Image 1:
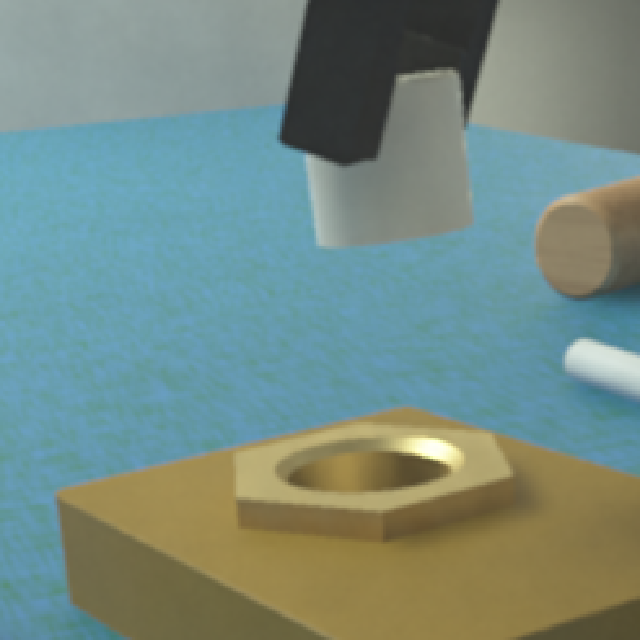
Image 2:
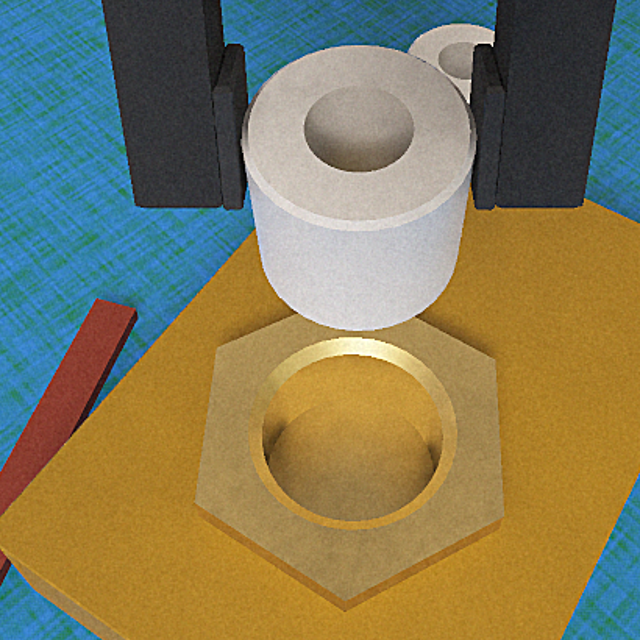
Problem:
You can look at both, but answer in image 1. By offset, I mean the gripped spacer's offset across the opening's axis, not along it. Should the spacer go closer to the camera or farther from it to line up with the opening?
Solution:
Farther

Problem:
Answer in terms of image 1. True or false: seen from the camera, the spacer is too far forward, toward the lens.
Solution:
True

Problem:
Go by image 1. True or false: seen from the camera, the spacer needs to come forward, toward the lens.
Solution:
False

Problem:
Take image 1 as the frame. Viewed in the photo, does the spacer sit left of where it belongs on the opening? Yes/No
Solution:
No

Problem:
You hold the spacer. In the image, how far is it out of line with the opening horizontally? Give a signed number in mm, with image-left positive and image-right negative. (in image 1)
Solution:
-6.6 mm

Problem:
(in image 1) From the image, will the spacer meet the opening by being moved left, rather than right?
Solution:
Yes

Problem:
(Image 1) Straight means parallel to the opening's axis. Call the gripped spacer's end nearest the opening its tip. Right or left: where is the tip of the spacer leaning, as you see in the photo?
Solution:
right

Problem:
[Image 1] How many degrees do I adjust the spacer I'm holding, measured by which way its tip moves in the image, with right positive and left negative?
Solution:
-4°

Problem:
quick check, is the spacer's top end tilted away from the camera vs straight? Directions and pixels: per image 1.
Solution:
yes

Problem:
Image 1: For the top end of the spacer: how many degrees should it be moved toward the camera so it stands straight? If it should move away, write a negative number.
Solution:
+3°

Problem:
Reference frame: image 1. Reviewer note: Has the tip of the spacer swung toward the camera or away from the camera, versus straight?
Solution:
The tip has swung 3° toward the camera.
